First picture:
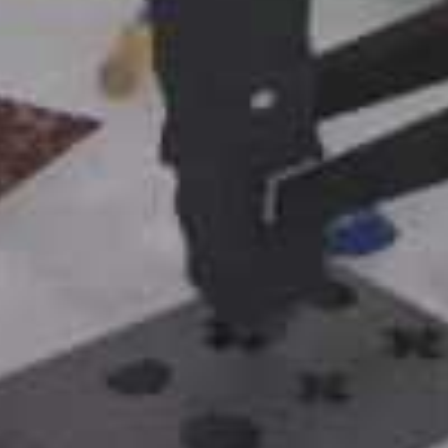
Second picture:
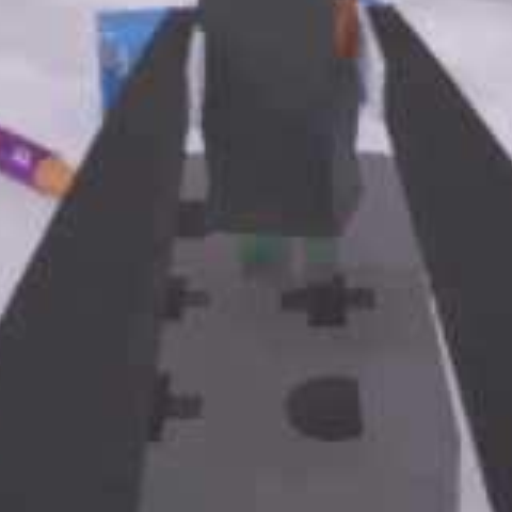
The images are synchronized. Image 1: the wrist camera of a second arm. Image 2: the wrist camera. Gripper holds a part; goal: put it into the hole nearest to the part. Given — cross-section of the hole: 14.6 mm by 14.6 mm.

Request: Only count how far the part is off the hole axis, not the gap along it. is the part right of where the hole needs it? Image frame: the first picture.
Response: yes

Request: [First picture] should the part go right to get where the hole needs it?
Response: no

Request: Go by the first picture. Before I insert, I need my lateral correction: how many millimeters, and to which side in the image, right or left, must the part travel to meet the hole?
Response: 4.9 mm, left

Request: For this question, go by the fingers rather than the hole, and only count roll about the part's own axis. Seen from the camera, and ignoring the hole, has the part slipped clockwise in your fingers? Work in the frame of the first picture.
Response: Yes

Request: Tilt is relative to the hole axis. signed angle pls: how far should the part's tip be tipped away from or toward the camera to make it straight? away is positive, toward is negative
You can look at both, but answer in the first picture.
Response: -8.8°

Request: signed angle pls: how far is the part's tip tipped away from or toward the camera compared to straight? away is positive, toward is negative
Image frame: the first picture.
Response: +8.8°

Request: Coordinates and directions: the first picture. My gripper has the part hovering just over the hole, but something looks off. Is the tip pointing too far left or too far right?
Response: Too far right.

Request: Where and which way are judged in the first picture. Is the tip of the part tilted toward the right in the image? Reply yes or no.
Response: yes

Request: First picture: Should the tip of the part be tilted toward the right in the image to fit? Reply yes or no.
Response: no

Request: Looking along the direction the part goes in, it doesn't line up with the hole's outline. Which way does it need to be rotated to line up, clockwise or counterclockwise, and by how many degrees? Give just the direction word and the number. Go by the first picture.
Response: counterclockwise 13.9

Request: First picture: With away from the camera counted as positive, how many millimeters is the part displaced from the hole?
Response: -3.1 mm
